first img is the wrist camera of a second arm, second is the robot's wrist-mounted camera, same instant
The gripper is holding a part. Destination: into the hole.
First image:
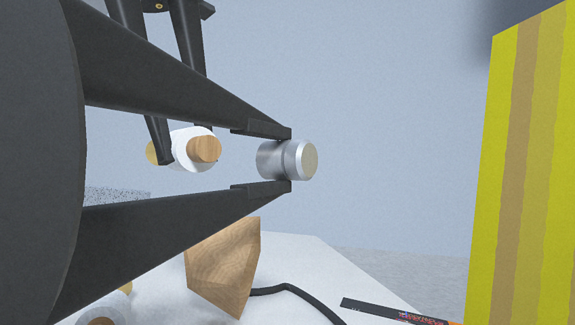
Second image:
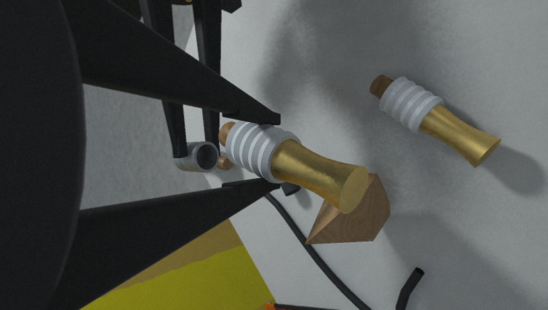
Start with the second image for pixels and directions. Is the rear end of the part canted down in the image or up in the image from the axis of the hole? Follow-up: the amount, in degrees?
down, 18.3°
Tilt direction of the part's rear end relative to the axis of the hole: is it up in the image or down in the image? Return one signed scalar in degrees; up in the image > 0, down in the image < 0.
-18.3
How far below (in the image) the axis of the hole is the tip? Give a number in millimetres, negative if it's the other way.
-12.9
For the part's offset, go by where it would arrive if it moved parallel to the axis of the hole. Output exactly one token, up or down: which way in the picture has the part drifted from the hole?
up
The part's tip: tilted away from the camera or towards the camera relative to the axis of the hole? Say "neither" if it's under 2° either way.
neither
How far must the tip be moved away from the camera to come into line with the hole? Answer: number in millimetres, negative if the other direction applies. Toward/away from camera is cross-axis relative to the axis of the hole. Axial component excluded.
5.5
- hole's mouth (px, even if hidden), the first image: x=267, y=160
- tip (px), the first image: x=209, y=148
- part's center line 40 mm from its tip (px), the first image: x=180, y=150
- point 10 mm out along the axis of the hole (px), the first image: x=251, y=160
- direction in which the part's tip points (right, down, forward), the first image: [0.61, 0.01, -0.79]
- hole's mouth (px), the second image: x=207, y=157
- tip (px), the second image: x=228, y=134
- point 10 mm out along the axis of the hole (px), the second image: x=217, y=157
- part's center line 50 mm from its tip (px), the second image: x=297, y=165
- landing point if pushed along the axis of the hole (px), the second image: x=199, y=136
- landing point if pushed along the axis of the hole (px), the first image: x=251, y=147
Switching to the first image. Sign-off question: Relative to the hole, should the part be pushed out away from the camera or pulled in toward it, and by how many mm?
Out away from the camera, 12.4 mm
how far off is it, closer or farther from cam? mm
closer, 12.4 mm
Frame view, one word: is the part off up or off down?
up
